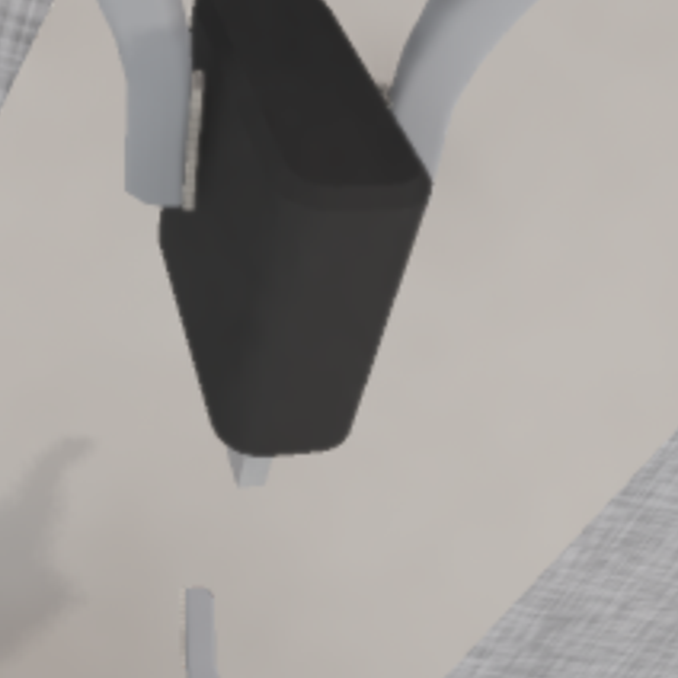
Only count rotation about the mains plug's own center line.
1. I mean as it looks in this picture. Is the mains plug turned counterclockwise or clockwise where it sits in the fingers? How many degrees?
15° counterclockwise

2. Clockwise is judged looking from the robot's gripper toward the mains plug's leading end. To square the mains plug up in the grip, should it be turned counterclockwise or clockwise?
clockwise
